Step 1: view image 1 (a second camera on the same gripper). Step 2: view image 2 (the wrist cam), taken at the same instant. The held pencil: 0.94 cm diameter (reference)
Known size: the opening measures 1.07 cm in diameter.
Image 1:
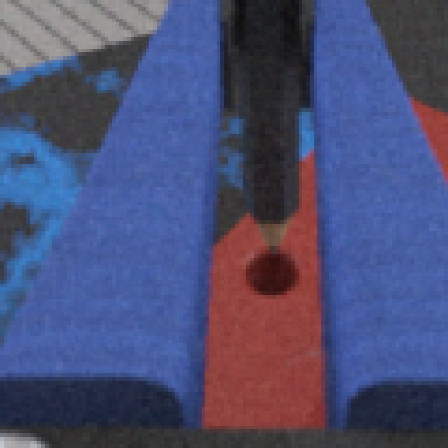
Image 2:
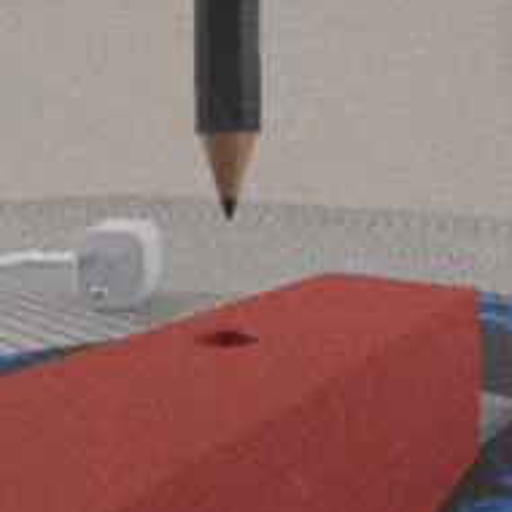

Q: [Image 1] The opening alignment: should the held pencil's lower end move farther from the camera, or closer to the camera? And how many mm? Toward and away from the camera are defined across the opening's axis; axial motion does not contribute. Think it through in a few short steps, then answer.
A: Image 1: leading end at (273, 251), opening at (272, 270)
Image 2: leading end at (229, 219), opening at (225, 335)
Let g be the gap along the axis, d the offset away from image 1's camera, and s the offset to the right in image 1
s ≈ 0.3 mm
In image 1 it looks 3.1 mm out along the axis: 0.6 g + 0.8 d = 3.1
In image 2 it looks 16.0 mm out along the axis: 0.96 g + 0.27 d + 0.01 s = 16.0
Solving: g = 19.7 mm, d = -10.9 mm
Answer: 10.9 mm farther

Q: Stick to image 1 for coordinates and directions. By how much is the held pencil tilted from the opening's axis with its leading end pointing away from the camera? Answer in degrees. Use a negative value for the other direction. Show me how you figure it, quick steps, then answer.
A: If it were straight, the held pencil would be seen about 38° from end-on
It's seen about 38° from end-on
Its top leans 38 - 38 = 0°
Answer: 0
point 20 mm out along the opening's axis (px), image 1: (270, 201)
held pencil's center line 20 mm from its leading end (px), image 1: (271, 171)
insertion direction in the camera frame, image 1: [0.02, 0.81, 0.59]
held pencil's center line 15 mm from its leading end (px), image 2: (227, 113)
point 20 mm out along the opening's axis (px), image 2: (224, 209)
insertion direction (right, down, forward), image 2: [0.01, 1.00, 0.01]
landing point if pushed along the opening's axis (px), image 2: (230, 357)
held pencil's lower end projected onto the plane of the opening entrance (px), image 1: (275, 319)

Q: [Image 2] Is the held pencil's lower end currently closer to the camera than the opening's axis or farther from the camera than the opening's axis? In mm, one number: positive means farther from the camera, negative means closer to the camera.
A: -10.9
